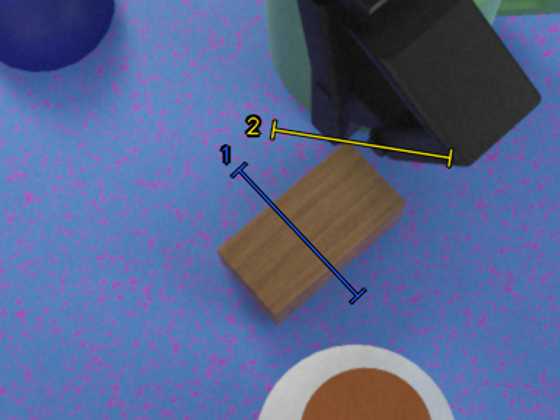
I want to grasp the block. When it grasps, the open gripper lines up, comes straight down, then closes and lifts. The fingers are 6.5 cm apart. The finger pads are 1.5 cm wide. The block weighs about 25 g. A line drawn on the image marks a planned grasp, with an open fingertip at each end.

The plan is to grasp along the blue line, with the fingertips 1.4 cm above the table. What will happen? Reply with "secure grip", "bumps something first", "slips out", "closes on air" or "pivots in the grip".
secure grip
